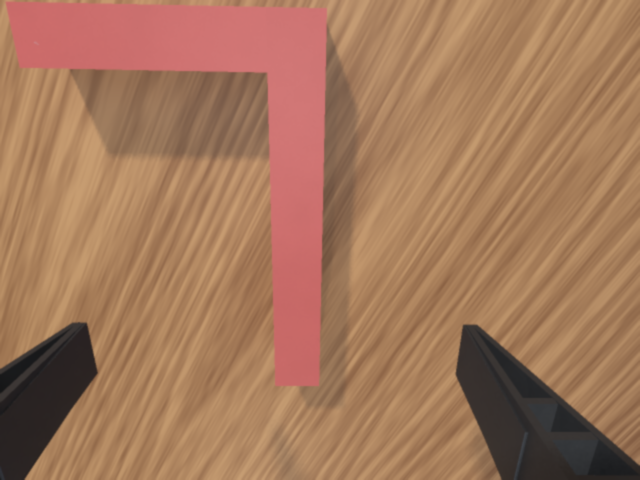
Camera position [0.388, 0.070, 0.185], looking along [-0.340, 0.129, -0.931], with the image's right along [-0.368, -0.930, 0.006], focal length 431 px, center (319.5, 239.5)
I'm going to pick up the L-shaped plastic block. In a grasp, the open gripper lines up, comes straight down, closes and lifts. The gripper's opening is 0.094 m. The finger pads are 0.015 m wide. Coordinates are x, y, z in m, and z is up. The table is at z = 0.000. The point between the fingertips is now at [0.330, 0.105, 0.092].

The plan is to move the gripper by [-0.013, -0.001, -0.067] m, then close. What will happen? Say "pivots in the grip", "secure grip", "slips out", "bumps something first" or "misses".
secure grip
